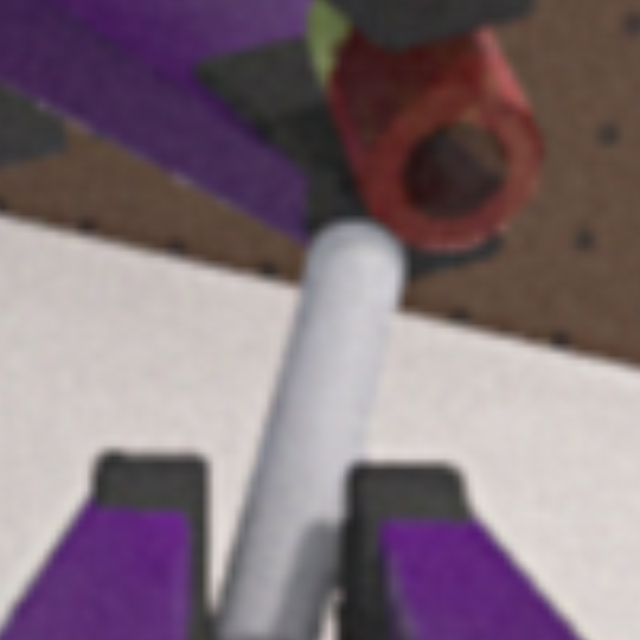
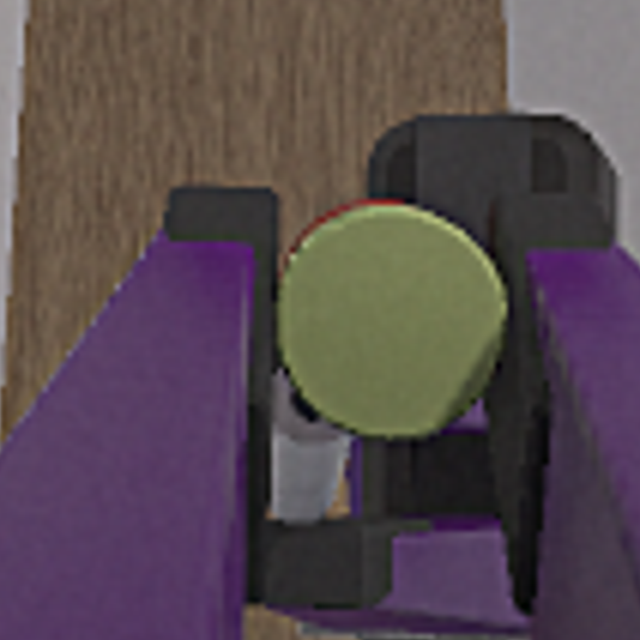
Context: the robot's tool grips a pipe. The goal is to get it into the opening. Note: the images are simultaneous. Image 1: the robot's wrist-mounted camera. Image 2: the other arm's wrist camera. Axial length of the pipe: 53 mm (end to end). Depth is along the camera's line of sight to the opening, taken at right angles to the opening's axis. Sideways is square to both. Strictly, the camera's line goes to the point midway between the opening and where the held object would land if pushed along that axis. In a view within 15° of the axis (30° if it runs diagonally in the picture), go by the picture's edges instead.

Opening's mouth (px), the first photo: (454, 172)
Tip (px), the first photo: (356, 264)
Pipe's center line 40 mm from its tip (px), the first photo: (284, 556)
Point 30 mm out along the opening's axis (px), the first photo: (537, 366)
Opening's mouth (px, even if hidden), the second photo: (375, 295)
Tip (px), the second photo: (313, 398)
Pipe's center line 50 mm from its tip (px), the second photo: (299, 485)
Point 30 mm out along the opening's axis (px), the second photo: (364, 274)
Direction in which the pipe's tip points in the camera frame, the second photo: [-0.01, -0.20, -0.98]
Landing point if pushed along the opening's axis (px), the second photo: (314, 407)
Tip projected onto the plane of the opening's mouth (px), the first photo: (343, 226)
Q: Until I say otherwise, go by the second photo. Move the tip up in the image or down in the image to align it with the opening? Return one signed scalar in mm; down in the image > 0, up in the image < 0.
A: -9.4
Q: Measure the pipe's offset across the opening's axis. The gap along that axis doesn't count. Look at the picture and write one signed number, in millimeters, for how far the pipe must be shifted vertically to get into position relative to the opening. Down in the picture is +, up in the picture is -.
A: -9.4 mm
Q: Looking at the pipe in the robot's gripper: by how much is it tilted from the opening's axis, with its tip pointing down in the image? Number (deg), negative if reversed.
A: -18
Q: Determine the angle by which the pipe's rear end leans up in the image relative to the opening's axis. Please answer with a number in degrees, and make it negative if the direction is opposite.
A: -18
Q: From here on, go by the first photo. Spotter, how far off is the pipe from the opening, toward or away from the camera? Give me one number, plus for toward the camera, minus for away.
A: -0.8 mm
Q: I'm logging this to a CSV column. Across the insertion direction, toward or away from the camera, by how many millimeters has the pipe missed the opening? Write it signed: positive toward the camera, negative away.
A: -0.8
